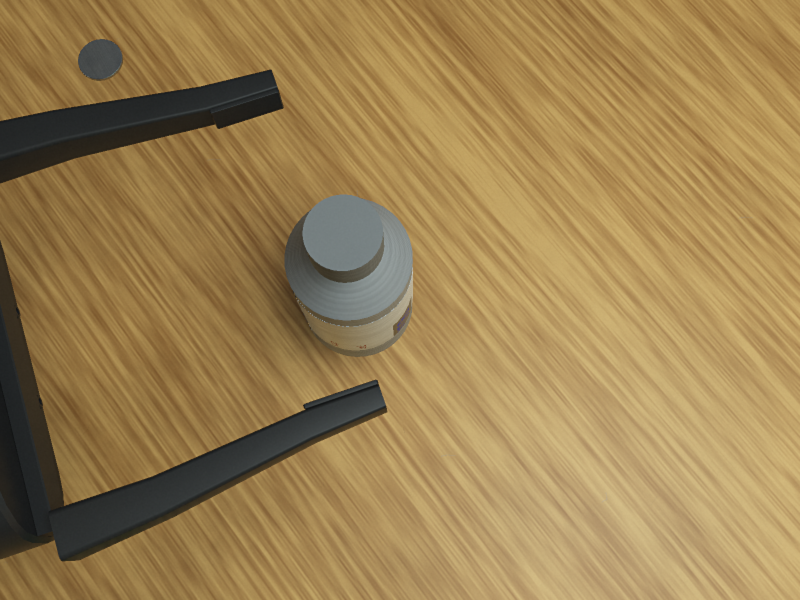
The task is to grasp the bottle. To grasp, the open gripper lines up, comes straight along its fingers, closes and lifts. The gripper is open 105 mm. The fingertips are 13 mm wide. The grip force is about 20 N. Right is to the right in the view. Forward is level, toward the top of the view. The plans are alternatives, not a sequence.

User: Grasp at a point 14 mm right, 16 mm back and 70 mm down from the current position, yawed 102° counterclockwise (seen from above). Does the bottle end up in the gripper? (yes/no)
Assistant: no

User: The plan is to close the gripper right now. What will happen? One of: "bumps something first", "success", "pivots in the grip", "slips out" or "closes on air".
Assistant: closes on air
